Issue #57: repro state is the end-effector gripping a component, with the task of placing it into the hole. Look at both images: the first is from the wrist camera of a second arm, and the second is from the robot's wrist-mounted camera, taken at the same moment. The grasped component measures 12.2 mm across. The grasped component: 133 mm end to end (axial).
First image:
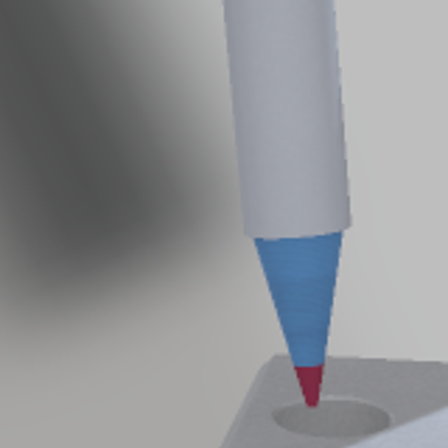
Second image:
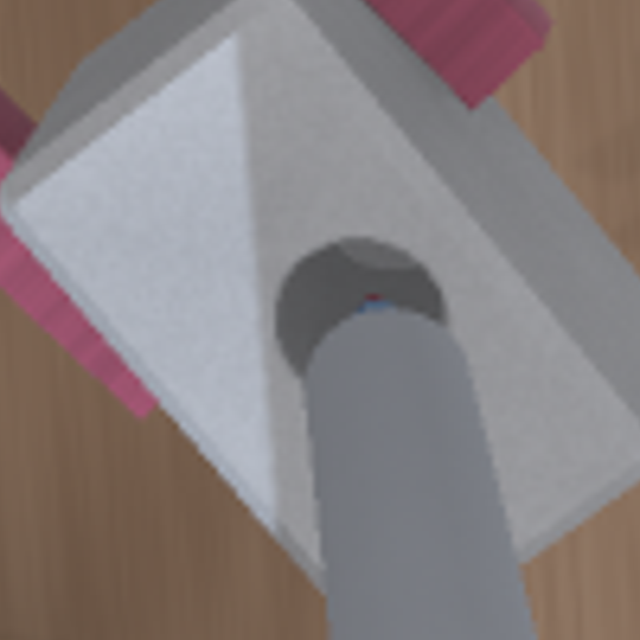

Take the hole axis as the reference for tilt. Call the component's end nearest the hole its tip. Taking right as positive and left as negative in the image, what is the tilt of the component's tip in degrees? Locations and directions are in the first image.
5°
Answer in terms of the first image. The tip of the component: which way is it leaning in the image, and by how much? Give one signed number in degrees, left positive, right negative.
-5°
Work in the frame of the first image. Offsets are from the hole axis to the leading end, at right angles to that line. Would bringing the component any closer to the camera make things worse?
Yes
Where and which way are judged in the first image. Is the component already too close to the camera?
Yes
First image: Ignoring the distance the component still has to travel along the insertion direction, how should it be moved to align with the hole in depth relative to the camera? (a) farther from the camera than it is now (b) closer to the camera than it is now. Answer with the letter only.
a
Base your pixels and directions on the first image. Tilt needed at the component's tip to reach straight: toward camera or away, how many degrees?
Away, 5°
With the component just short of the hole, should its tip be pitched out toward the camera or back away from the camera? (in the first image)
Back away from the camera
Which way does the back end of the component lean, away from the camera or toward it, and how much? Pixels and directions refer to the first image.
Away from the camera, 5 degrees.
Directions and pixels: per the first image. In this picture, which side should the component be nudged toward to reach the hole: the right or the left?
It should be nudged toward the right.
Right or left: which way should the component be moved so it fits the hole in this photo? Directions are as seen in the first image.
right
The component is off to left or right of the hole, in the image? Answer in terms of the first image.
Left
